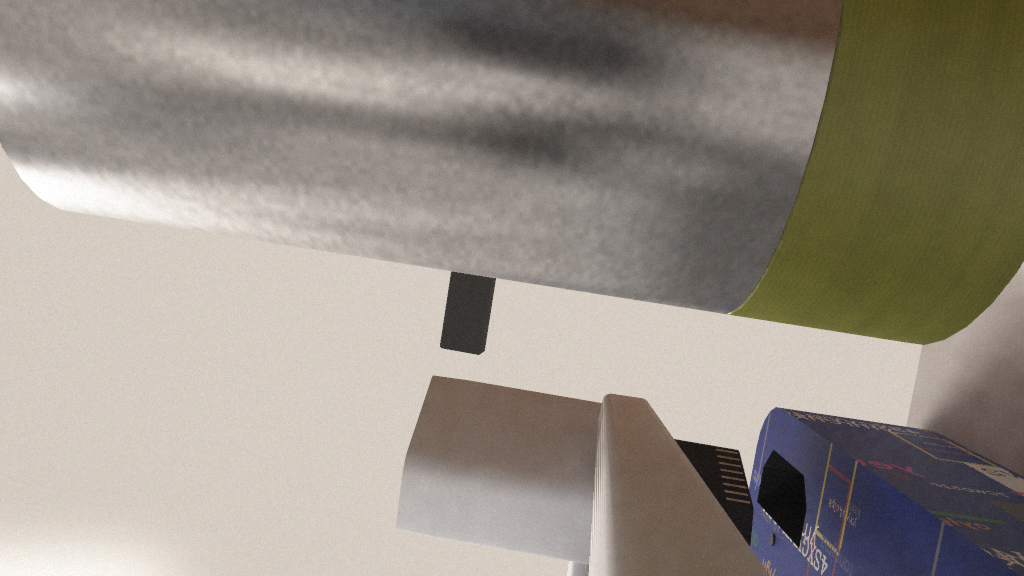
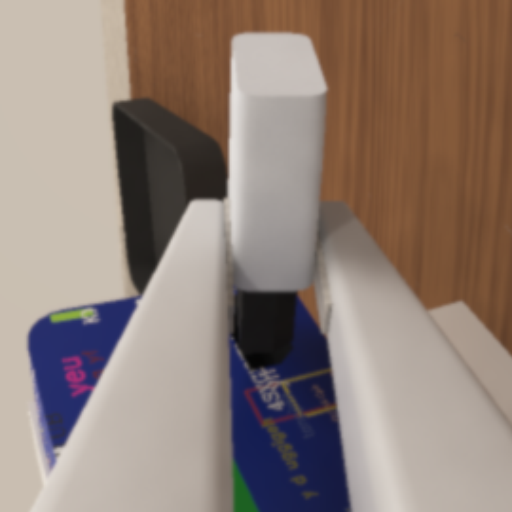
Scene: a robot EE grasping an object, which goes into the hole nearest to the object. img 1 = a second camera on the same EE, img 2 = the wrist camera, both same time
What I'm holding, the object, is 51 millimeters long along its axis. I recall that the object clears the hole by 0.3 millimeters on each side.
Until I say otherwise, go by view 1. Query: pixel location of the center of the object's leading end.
(739, 503)

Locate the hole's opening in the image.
(782, 492)

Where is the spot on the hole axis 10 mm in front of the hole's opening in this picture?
(721, 483)

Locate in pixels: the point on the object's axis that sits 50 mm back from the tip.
(421, 448)

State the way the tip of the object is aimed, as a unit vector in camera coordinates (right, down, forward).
[0.99, 0.17, -0.02]

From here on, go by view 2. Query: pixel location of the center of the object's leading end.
(263, 316)

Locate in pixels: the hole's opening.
(254, 328)

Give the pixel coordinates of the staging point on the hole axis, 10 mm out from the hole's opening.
(257, 290)

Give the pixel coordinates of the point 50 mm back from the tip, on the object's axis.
(276, 67)

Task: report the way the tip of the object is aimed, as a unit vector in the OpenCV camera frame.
[0.00, 0.94, 0.35]

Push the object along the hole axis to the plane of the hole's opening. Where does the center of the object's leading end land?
(261, 349)

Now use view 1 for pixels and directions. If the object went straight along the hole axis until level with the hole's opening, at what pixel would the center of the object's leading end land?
(793, 511)

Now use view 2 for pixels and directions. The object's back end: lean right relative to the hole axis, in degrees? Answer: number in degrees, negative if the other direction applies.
-1

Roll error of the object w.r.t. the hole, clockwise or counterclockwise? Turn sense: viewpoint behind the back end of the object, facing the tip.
Clockwise

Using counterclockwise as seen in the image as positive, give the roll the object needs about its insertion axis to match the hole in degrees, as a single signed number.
19

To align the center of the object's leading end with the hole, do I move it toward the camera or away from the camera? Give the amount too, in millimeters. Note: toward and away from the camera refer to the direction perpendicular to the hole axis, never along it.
Away, 6 mm

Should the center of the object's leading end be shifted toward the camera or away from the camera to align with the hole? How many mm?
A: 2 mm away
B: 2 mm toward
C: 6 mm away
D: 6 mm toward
C

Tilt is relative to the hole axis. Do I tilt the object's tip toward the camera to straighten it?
No.

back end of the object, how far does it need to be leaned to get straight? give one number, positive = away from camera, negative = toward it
-3°

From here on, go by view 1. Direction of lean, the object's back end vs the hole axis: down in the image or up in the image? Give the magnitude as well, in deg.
Up, 1°

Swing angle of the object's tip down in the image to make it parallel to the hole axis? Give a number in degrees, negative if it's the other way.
-1
